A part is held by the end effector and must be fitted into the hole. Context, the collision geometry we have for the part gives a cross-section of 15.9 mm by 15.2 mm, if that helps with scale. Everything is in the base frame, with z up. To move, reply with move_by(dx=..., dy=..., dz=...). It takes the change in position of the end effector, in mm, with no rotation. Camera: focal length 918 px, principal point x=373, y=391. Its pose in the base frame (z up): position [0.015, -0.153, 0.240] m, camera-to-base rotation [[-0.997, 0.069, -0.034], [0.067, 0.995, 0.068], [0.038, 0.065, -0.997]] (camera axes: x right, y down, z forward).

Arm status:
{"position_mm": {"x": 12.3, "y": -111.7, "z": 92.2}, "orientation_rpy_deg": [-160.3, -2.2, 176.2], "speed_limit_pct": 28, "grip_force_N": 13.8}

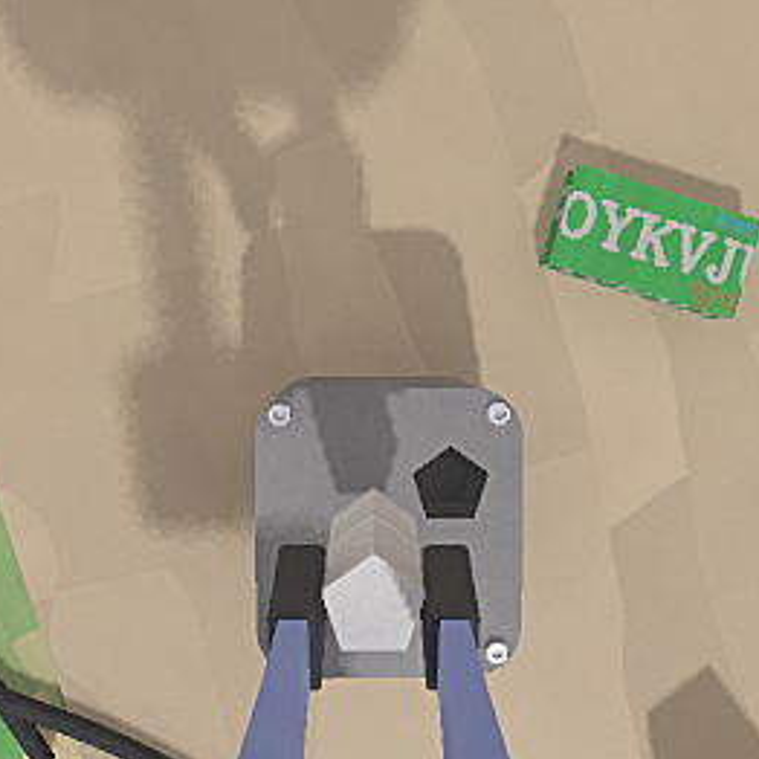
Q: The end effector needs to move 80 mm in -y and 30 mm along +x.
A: move_by(dx=30.0, dy=-80.0, dz=0.0)
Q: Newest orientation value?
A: [-160.3, -2.2, 176.2]
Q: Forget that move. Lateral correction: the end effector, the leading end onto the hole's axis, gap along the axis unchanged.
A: move_by(dx=-17.2, dy=-4.9, dz=0.0)
